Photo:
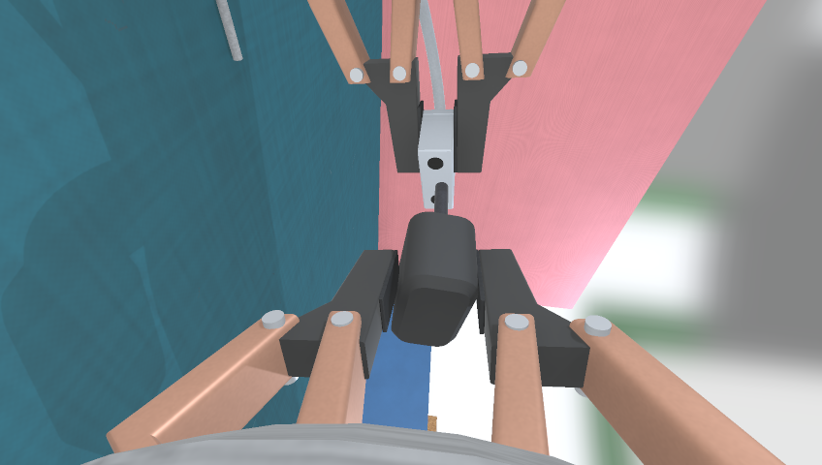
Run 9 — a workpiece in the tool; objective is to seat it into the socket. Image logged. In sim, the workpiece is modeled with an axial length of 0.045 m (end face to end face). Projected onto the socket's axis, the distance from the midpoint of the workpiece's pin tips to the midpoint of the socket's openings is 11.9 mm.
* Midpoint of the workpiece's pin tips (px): [435, 206]
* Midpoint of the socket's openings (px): [436, 182]
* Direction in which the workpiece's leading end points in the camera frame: [0.07, -0.73, 0.68]
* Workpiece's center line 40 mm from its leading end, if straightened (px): [426, 311]
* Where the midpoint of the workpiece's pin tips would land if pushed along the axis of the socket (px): [437, 182]
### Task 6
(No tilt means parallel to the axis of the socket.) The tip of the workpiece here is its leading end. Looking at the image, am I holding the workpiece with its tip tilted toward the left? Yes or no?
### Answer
Yes
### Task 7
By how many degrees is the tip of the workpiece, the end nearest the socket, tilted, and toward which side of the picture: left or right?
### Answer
2° to the left
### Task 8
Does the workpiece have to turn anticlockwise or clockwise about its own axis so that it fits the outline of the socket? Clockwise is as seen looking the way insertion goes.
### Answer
Anticlockwise
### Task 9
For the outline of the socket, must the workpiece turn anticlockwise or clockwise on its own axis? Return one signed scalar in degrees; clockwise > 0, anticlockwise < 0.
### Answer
-15
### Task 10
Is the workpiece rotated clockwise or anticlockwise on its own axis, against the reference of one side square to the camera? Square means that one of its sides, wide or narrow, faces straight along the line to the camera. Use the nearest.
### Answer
Clockwise
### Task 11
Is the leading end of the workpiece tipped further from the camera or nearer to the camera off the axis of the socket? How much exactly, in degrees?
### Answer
Further, 6°
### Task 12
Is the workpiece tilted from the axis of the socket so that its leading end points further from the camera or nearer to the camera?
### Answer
Further
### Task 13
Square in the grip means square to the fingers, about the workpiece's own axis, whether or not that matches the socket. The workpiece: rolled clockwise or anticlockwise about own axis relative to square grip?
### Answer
Clockwise
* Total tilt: 7°
